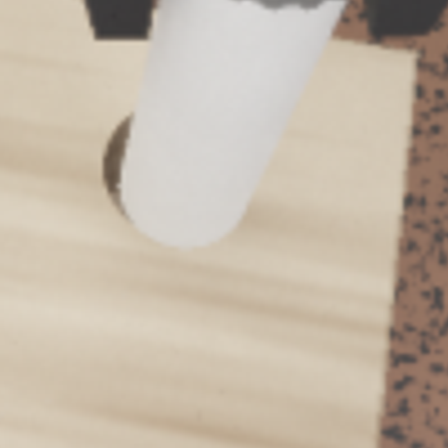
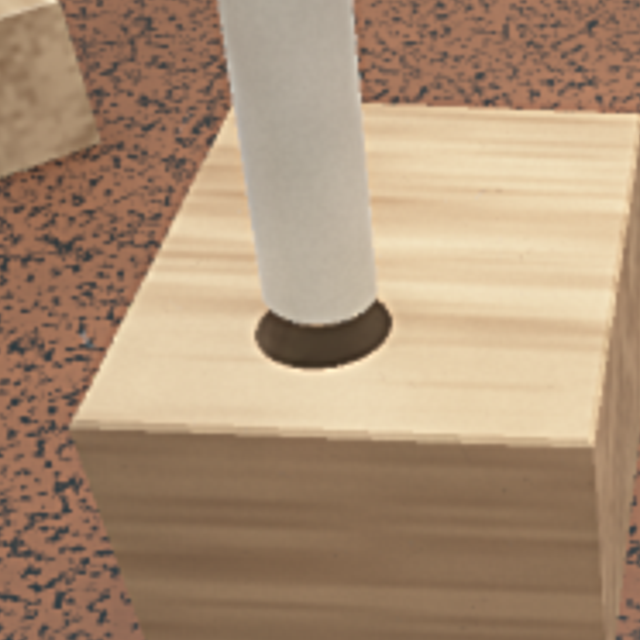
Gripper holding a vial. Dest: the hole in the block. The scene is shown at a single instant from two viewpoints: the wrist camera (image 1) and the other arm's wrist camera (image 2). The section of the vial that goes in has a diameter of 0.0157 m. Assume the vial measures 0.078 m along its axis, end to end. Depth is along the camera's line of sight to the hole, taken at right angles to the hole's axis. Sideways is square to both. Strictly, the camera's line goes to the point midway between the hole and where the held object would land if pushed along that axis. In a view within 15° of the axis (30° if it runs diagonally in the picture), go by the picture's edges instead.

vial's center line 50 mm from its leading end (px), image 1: (243, 17)
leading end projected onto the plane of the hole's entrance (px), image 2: (324, 312)
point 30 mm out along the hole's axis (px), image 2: (285, 136)
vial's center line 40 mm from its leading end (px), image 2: (288, 27)
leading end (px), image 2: (320, 295)
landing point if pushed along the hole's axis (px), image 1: (178, 197)
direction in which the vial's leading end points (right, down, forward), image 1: [0.10, 0.30, 0.95]
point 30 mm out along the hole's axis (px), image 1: (225, 76)
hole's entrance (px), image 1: (176, 169)
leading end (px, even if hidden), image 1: (182, 189)
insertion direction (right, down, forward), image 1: [0.04, 0.30, 0.95]
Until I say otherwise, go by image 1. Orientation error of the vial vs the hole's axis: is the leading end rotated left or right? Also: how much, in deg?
right, 3.2 degrees
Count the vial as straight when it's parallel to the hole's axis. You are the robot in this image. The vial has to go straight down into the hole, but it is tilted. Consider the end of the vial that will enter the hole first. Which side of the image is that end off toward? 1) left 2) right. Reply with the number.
2
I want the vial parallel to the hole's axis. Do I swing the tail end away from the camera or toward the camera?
away
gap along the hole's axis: 2.8 mm
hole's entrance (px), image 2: (324, 327)
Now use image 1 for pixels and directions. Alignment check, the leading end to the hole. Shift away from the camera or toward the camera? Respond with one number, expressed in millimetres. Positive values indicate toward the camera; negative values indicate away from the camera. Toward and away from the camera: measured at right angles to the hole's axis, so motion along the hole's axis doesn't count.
-3.1
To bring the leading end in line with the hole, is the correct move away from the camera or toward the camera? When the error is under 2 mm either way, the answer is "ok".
away
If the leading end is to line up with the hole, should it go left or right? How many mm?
left, 1.8 mm
